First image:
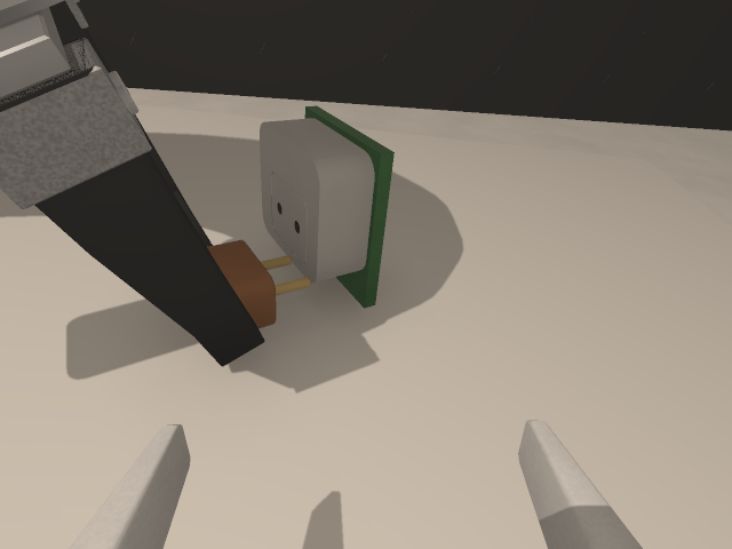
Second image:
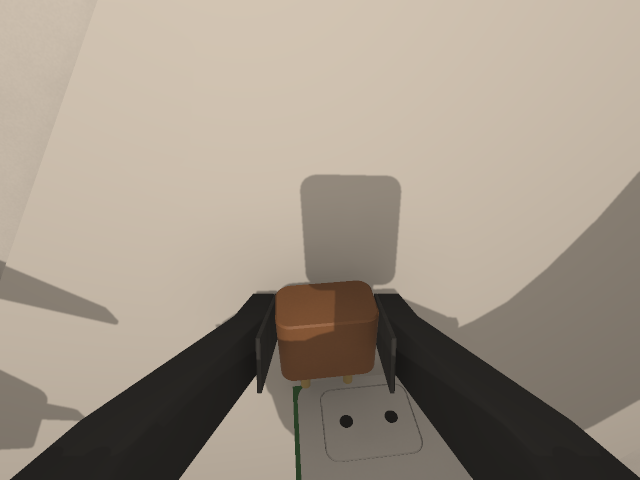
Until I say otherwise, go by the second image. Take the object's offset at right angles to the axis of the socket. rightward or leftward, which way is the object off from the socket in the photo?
leftward

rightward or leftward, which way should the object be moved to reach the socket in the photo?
rightward

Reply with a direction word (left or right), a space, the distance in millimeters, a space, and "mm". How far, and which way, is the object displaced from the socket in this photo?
left 19 mm

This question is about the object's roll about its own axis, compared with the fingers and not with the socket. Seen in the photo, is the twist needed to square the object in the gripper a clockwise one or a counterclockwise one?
It's a clockwise twist.

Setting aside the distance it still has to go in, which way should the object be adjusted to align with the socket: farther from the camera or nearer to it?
Nearer

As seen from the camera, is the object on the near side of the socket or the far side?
far

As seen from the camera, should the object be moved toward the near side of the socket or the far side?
near
